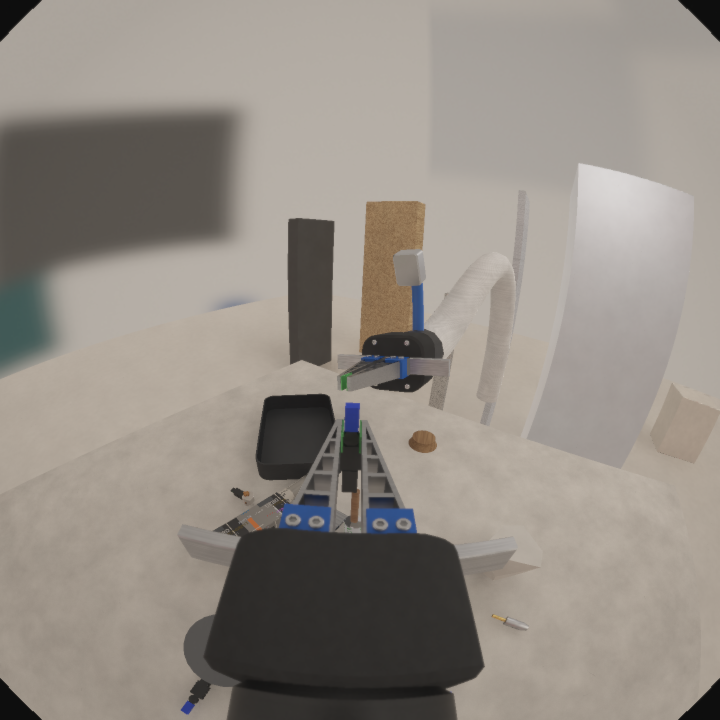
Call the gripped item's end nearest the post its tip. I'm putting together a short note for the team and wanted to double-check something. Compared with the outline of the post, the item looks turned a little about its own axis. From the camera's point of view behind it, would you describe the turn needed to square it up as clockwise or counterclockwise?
Clockwise
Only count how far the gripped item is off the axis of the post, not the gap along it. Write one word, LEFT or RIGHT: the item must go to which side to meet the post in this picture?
RIGHT
